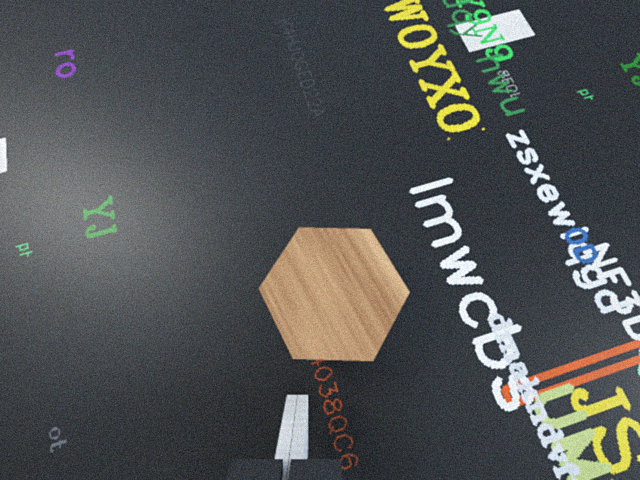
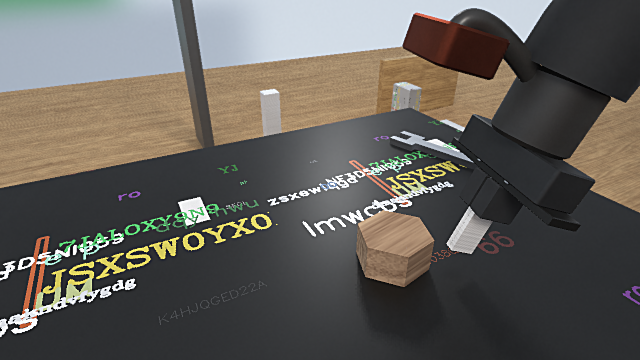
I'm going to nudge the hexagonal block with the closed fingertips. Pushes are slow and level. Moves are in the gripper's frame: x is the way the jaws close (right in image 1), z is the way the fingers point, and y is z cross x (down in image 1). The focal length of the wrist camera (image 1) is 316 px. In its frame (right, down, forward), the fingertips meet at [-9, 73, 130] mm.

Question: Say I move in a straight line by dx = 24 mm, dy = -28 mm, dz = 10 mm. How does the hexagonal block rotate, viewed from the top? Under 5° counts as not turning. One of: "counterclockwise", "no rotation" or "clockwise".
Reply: counterclockwise
